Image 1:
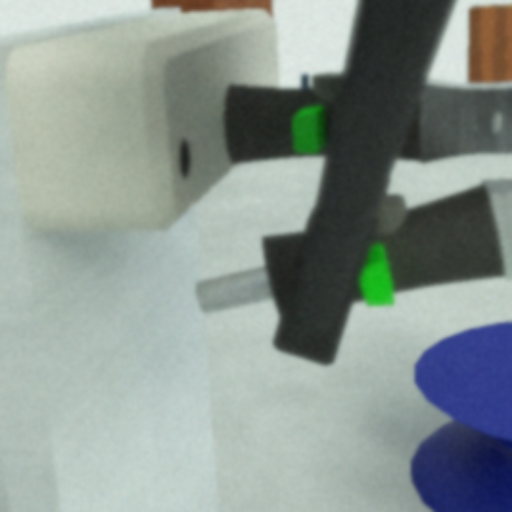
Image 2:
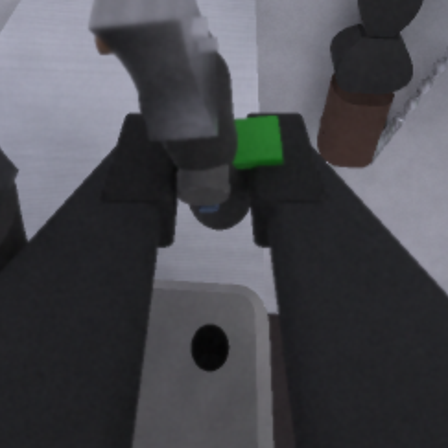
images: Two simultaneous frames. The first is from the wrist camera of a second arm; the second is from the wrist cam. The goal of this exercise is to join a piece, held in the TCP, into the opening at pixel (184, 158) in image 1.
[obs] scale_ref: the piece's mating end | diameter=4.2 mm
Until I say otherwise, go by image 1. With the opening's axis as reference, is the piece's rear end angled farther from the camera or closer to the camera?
farther

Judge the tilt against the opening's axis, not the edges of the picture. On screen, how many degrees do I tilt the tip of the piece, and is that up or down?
14°, up

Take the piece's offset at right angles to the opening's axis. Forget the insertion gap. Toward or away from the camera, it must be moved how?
Toward the camera
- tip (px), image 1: [200, 298]
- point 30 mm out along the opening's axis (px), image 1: [441, 154]
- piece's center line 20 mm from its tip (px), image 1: [359, 261]
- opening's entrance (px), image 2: [210, 346]
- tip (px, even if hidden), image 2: [228, 207]
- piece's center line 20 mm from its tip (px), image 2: [208, 152]
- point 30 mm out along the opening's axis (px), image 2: [209, 214]
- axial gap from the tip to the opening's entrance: 1.1 mm
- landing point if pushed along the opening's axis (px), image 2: [228, 211]
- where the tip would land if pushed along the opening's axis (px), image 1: [191, 298]
